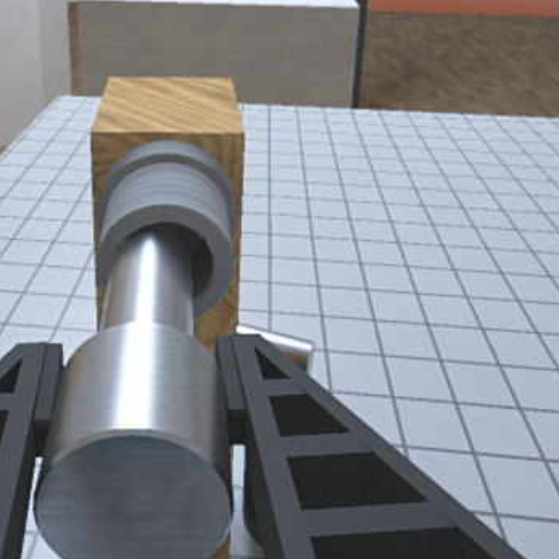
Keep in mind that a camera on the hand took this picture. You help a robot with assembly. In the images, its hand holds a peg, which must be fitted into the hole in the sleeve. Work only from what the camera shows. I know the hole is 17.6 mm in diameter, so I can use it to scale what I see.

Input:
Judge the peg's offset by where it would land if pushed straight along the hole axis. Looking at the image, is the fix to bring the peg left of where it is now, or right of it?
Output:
The fix is to bring it right.
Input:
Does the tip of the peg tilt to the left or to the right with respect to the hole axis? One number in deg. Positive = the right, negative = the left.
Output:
0.0
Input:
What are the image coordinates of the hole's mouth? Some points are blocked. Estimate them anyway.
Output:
(165, 267)
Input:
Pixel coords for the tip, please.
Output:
(151, 267)
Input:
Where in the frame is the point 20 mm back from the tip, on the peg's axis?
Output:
(146, 341)
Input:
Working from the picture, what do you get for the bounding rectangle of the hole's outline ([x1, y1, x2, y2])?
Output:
[116, 224, 213, 308]
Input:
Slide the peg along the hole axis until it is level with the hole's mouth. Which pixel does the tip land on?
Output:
(151, 267)
